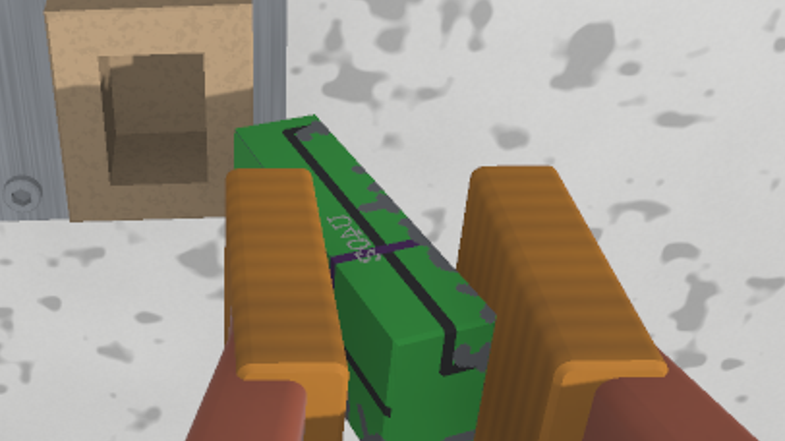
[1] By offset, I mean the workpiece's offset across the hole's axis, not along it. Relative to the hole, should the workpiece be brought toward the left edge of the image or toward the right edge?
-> It should be brought toward the left edge.
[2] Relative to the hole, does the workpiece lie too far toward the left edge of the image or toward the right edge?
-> It lies too far toward the right edge.
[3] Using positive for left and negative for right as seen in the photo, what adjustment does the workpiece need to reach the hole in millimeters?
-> +13.8 mm
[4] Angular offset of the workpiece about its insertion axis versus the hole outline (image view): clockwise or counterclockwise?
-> clockwise
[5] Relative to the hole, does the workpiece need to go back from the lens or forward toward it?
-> Forward toward the lens, 7.4 mm.
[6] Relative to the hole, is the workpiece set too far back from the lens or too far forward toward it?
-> Too far back from the lens, 7.4 mm.
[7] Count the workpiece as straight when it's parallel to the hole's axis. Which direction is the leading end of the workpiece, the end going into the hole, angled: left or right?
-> left
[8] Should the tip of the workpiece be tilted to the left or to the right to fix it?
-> The tip should be tilted to the right.
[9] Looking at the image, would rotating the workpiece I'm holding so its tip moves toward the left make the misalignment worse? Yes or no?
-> Yes
